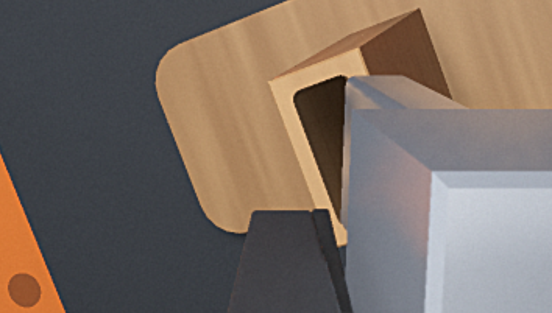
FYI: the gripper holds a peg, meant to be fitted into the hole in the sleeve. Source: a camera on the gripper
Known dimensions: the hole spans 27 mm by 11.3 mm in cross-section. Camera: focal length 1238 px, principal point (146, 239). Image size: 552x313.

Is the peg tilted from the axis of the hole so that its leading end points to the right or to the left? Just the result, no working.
Left
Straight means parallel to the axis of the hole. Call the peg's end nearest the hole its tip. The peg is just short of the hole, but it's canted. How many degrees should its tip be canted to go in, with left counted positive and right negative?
-19.1°
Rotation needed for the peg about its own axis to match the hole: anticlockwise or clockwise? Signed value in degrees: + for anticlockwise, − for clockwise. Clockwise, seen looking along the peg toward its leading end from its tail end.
22.4
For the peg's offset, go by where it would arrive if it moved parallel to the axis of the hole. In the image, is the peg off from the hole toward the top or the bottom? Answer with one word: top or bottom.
top
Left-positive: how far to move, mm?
8 mm
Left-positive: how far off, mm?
-8 mm
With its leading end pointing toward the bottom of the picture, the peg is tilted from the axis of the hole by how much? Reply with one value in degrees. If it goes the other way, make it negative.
2.3
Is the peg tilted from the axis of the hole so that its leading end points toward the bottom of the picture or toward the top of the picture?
Down
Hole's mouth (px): (344, 151)
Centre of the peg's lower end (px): (375, 153)
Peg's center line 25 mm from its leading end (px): (405, 180)
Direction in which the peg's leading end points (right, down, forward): [0.00, -0.23, 0.97]
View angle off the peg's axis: 13.9°
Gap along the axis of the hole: 14 mm
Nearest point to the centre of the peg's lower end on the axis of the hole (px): (328, 167)
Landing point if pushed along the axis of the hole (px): (387, 138)
